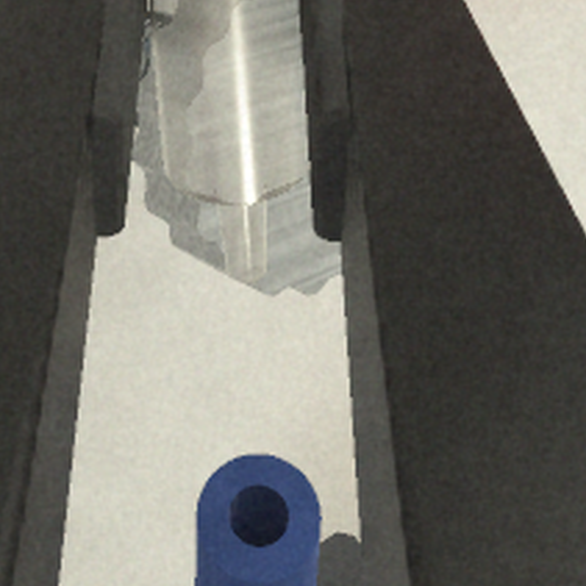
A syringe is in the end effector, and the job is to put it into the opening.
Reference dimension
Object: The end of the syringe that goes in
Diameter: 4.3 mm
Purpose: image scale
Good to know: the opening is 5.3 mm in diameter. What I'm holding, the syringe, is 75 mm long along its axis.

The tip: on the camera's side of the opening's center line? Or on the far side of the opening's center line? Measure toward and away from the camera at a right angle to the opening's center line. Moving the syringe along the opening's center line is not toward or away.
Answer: Far side
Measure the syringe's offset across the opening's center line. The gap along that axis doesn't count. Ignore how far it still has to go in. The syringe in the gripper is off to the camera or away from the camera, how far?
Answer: Away from the camera, 7 mm.
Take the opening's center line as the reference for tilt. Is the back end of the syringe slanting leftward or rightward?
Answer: It slants leftward.
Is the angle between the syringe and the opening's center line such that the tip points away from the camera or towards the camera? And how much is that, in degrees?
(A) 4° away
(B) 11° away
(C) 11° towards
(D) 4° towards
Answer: C
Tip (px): [246, 268]
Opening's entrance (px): [258, 515]
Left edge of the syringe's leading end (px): [226, 269]
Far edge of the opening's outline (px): [259, 485]
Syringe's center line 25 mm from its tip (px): [226, 4]
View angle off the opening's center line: 31°
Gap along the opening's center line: 23 mm
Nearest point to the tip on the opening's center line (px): [266, 341]
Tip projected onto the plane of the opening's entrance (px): [241, 440]
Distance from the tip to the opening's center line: 7 mm
